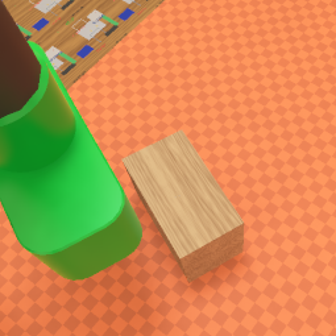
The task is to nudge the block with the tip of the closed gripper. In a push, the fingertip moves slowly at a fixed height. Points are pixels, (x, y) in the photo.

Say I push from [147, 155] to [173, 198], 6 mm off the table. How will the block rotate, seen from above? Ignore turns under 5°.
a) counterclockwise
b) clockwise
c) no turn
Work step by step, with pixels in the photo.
In the photo, it goes mostly down.
The center of mass is at [185, 208]. Projected to the push's height, it's at [188, 220].
The push's line passes through the center of mass.
Pushing down, through the center of mass, slides it with almost no turn.
Answer: c
